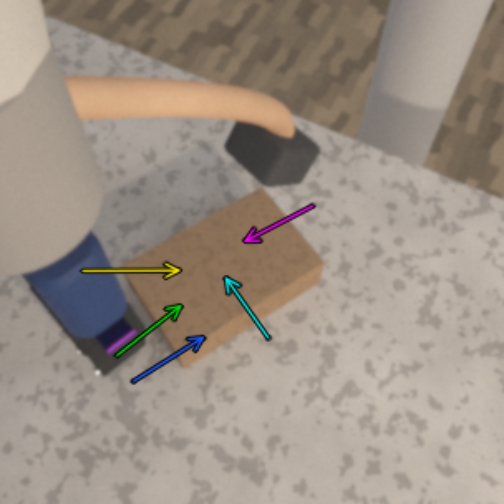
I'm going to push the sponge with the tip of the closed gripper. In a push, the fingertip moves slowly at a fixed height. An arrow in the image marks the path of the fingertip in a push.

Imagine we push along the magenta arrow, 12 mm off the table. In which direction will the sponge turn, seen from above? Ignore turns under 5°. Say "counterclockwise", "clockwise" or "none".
counterclockwise
